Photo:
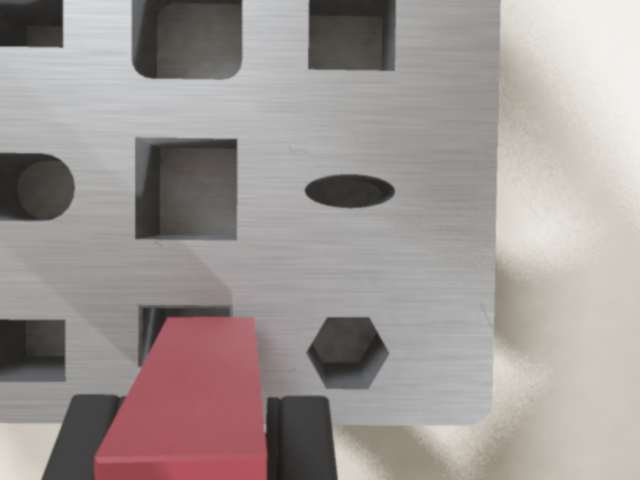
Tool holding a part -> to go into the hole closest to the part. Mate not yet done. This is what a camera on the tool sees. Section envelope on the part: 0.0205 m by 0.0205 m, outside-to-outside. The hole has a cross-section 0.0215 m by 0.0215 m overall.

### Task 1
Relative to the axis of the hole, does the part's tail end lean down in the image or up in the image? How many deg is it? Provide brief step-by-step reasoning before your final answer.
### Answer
Tip at [211, 358]
50 mm back along its center line: [200, 424]
If it were straight, that would be at [177, 413]
The difference has a component of 11.5 px down in the image
At about 5.61 px/mm, that's 11.5 / 5.61 = 2.0 mm
Its tail end leans asin(2.0 / 50) = 2° that way, so its tip points up in the image
So: down, 2°
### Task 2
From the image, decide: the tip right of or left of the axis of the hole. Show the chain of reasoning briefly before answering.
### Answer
Tip at [211, 358], hole at [185, 351]
Gap along the axis ≈ 4.4 mm
Pushed straight in, it lands at [213, 355]
Its miss has a component of 27.9 px right
Scale that way ≈ 4.07 px/mm
Offset = 27.9 / 4.07 = 6.9 mm
So: right
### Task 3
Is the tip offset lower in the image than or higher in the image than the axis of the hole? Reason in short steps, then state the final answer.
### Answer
Tip at [211, 358], hole at [185, 351]
Gap along the axis ≈ 4.4 mm
Pushed straight in, it lands at [213, 355]
Its miss has a component of 3.6 px down in the image
Scale that way ≈ 4.03 px/mm
Offset = 3.6 / 4.03 = 0.9 mm
So: lower
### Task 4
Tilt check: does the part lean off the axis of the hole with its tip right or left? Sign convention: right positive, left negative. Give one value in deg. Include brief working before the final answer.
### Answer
Tip at [211, 358]
50 mm back along its center line: [200, 424]
If it were straight, that would be at [177, 413]
The difference has a component of 22.3 px right
At about 5.69 px/mm, that's 22.3 / 5.69 = 3.9 mm
Its tail end leans asin(3.9 / 50) = 4° that way, so its tip points left
So: -4
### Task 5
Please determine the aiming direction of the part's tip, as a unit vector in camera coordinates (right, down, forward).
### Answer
[-0.10, -0.08, 0.99]
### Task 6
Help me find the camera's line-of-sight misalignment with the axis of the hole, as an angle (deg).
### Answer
13°
